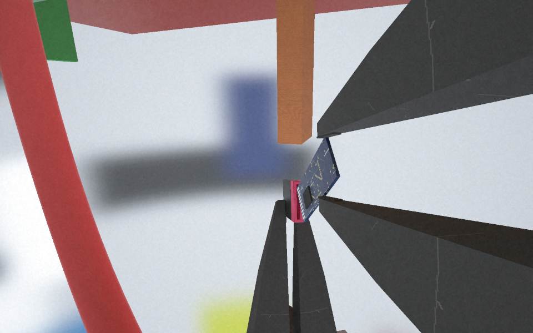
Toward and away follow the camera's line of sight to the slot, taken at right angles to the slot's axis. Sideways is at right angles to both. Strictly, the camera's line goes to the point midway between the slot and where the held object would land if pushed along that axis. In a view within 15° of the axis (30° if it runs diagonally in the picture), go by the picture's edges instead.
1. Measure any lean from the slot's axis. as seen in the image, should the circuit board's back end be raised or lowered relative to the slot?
it should be lowered.

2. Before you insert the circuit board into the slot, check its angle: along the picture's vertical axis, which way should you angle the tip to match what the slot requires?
Up

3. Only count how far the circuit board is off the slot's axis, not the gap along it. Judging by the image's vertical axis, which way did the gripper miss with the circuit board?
Down

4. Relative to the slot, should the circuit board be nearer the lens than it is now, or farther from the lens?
Farther

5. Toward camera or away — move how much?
2 mm away from the camera.
